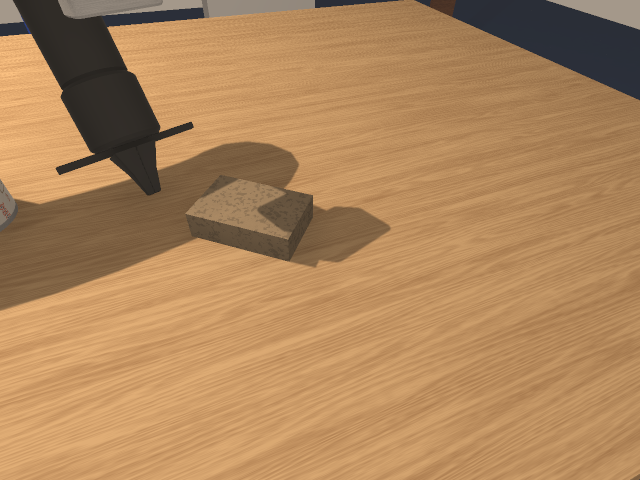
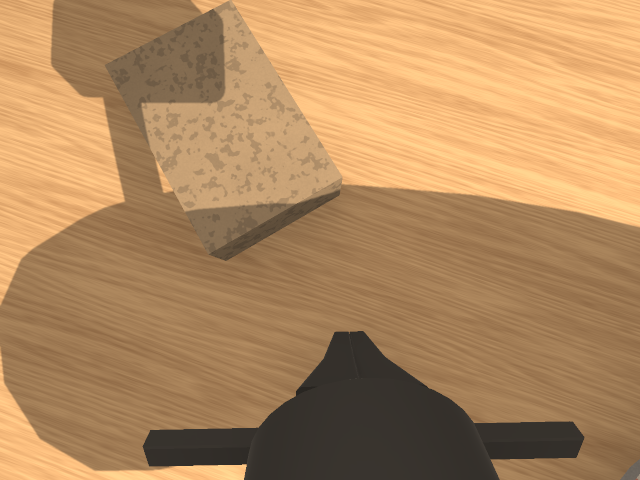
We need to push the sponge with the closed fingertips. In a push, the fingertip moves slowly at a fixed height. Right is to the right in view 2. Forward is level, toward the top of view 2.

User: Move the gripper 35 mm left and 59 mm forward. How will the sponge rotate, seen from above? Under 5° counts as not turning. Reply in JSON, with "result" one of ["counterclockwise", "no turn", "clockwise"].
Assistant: {"result": "no turn"}

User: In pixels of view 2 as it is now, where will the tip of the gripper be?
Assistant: [264, 195]

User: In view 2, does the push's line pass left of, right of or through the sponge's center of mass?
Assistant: Through it

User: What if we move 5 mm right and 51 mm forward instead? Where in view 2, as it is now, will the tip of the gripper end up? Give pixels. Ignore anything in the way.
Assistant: [358, 214]

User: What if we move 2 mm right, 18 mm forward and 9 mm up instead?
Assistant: [355, 294]
